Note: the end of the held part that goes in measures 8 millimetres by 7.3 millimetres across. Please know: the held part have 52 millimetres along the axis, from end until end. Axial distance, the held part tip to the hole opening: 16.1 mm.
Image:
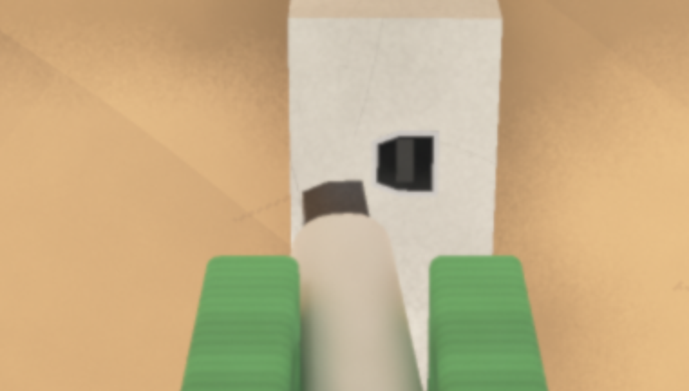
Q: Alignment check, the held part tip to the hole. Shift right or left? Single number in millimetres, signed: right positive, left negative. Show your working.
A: Leading end at (332, 208), hole at (405, 163)
Gap along the axis ≈ 16.1 mm
Pushed straight in, it lands at (334, 149)
Its miss has a component of 70.1 px left
Scale that way ≈ 7.58 px/mm
Offset = 70.1 / 7.58 = 9.2 mm
So: 9.2
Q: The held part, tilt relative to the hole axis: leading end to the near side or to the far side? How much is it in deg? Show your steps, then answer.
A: If it were straight, the held part would be seen about 29° from end-on
It's seen about 31° from end-on
Its tail end leans 31 - 29 = 2° to the far side, so its leading end points to the near side
So: near side, 2°
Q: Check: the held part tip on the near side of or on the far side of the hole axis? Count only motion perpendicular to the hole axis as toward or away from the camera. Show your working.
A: Leading end at (332, 208), hole at (405, 163)
Gap along the axis ≈ 16.1 mm
Pushed straight in, it lands at (334, 149)
Its miss has a component of 14.4 px to the near side
Scale that way ≈ 6.82 px/mm
Offset = 14.4 / 6.82 = 2.1 mm
So: near side
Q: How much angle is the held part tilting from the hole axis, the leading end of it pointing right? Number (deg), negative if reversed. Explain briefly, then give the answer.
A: Leading end at (332, 208)
30 mm back along its center line: (356, 361)
If it were straight, that would be at (326, 351)
The difference has a component of 29.6 px right
At about 9.8 px/mm, that's 29.6 / 9.8 = 3.0 mm
Its tail end leans asin(3.0 / 30) = 6° that way, so its leading end points left
So: -6
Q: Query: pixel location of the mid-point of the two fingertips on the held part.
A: (364, 331)
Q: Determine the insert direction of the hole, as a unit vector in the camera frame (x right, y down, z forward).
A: [-0.01, -0.35, 0.94]
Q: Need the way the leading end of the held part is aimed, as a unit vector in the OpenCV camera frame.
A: [-0.11, -0.39, 0.91]
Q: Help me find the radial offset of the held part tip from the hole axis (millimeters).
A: 9.5 mm
